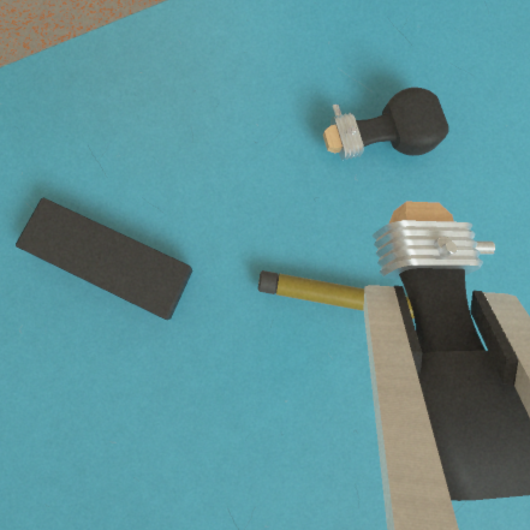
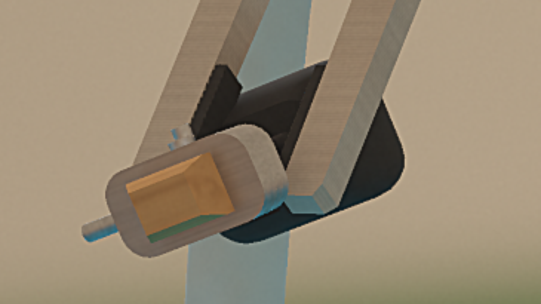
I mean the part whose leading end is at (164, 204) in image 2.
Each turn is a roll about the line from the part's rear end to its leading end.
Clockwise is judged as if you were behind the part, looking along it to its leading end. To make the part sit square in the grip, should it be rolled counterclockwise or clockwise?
Counterclockwise
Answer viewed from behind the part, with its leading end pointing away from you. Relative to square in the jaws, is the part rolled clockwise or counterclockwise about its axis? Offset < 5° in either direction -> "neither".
Clockwise
